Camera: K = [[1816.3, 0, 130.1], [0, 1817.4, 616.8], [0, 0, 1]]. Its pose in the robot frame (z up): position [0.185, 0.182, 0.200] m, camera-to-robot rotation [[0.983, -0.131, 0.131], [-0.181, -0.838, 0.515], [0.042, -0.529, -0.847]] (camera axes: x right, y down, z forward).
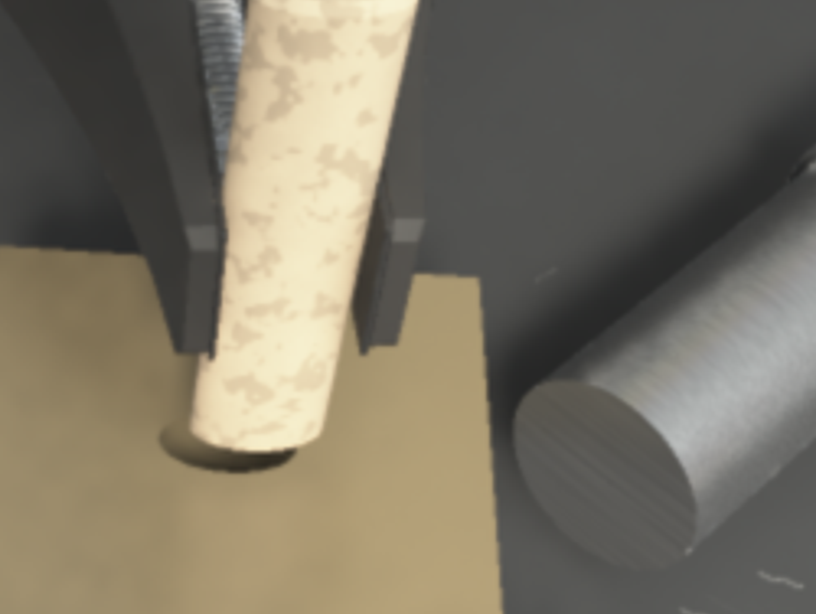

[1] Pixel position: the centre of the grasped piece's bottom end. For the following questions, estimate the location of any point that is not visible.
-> [255, 431]

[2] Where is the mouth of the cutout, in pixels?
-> [227, 443]

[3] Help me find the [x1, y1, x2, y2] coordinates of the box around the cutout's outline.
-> [159, 413, 296, 473]

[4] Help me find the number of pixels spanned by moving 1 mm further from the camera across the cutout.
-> 7.1

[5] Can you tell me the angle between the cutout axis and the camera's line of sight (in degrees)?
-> 38

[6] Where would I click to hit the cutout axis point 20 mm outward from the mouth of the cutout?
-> [245, 323]

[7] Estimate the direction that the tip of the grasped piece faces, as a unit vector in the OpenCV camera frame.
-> [-0.07, 0.60, 0.80]

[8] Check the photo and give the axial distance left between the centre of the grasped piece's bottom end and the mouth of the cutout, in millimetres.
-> 2.7

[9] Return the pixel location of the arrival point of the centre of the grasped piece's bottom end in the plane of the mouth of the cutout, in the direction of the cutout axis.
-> [252, 446]

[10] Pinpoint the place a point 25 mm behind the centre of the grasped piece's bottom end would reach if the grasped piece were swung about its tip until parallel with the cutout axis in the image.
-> [280, 274]

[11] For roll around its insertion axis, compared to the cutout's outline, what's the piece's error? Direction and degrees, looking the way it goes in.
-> Counterclockwise 7°

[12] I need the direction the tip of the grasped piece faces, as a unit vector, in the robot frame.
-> [-0.04, -0.08, -1.00]

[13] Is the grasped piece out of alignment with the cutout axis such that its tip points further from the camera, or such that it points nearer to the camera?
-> Nearer

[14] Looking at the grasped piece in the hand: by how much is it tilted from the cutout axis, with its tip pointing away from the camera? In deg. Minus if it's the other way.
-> -5

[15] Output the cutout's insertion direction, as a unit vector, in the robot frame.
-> [0.00, 0.00, -1.00]

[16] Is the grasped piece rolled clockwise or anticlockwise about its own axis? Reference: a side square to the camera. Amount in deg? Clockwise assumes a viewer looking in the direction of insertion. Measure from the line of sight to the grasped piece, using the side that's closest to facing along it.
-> 15° anticlockwise

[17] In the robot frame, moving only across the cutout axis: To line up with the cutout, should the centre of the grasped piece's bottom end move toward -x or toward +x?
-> -x

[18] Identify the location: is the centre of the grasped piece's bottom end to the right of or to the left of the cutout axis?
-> Right

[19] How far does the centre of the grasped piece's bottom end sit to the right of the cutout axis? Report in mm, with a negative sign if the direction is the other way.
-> +2.8

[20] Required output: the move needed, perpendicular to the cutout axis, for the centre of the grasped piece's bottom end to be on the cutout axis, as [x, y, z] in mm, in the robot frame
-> [-2.7, 0.8, 0.0]
